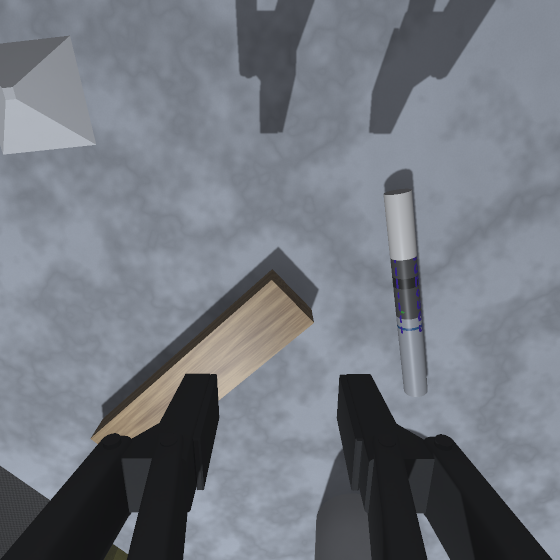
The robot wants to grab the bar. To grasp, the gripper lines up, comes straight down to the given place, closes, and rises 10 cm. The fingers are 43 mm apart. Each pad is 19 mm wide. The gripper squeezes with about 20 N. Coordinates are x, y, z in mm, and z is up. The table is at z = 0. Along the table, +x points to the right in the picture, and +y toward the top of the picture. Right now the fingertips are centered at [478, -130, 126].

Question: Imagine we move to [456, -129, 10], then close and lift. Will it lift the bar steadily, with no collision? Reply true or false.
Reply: false
